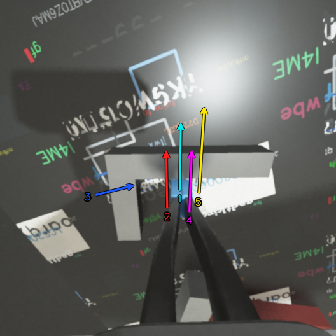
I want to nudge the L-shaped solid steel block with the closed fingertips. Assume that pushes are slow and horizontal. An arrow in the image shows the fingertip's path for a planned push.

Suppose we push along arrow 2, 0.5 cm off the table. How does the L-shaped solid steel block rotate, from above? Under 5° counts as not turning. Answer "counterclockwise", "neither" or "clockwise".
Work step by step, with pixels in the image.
The push goes from (167, 207) to (166, 152).
In the image, it goes mostly up.
The center of mass is at (167, 176).
The push's line passes through the center of mass.
Pushing up, through the center of mass, slides it with almost no turn.
Answer: neither
